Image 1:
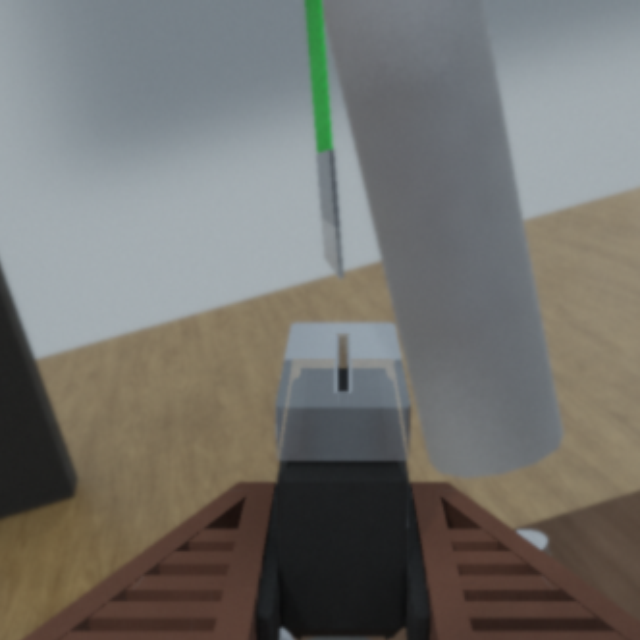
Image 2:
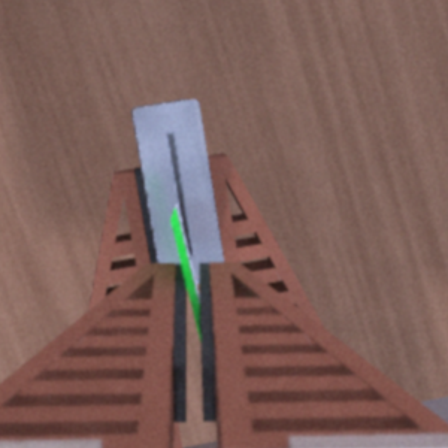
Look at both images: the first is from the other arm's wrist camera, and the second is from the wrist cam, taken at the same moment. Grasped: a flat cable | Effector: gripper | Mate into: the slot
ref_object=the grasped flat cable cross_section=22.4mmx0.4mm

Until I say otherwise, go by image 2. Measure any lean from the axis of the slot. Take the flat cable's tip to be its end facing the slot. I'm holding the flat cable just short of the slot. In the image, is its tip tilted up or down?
Down
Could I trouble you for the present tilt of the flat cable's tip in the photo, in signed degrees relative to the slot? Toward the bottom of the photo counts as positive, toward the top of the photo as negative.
+4°
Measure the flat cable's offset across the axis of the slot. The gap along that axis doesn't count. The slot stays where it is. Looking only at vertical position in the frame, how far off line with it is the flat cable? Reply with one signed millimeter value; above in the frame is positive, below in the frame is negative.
-11.1 mm
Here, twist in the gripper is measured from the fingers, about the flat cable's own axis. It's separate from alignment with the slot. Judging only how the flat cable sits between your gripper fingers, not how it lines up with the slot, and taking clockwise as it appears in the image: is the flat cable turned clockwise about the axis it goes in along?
No
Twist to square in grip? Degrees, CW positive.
+13°
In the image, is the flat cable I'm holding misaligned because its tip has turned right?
Yes
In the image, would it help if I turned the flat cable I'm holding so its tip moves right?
No
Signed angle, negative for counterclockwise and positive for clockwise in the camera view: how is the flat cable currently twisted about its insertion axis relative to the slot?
-4°
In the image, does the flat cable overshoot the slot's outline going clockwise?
No.
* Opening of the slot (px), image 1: (343, 359)
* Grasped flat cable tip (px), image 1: (333, 266)
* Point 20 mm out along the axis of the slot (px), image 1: (343, 158)
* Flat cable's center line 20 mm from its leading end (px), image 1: (314, 30)
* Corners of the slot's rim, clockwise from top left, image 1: (338, 333), (347, 333), (348, 390), (337, 390)
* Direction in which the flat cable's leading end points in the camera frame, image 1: [0.08, 0.96, 0.26]
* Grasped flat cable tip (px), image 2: (191, 267)
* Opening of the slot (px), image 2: (180, 196)
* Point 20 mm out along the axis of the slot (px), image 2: (190, 210)
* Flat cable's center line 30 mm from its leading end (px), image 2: (191, 294)
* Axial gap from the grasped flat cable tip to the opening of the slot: 11.5 mm
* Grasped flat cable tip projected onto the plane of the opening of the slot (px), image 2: (185, 255)
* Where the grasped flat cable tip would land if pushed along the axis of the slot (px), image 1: (333, 389)
